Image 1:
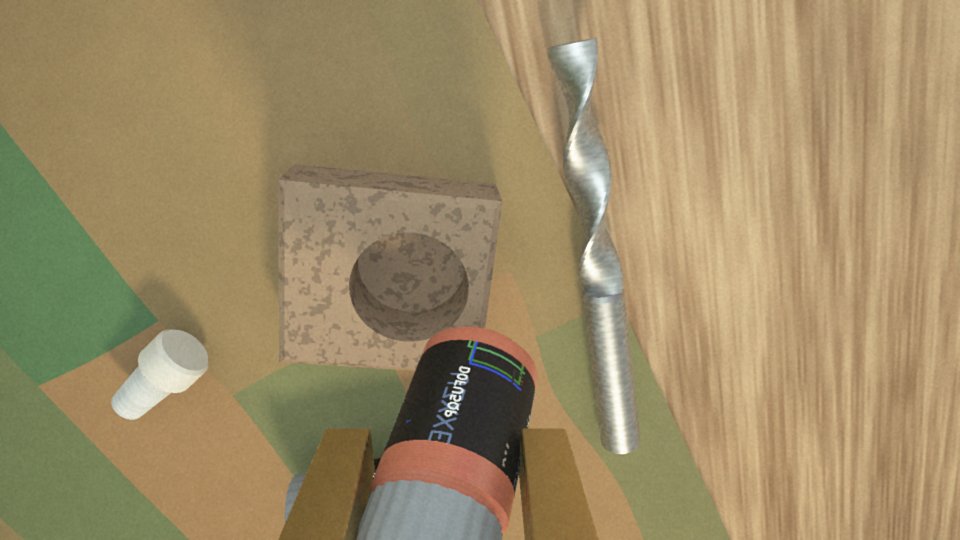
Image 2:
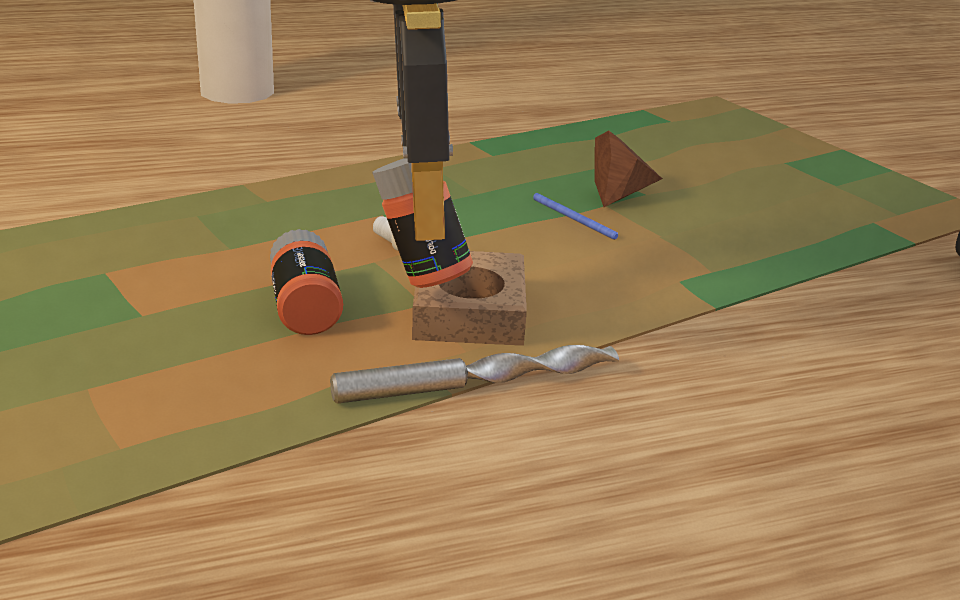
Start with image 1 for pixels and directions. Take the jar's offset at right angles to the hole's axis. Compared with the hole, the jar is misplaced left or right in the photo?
Right
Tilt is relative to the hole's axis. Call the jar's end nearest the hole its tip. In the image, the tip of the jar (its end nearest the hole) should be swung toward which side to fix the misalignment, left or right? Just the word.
left
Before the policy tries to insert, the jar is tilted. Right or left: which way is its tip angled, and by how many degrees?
Right, 16.6 degrees
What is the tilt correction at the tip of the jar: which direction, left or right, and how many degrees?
Left, 16.6°
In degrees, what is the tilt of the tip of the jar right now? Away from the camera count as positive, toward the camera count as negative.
-20.5°
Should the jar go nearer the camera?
Yes
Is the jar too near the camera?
No
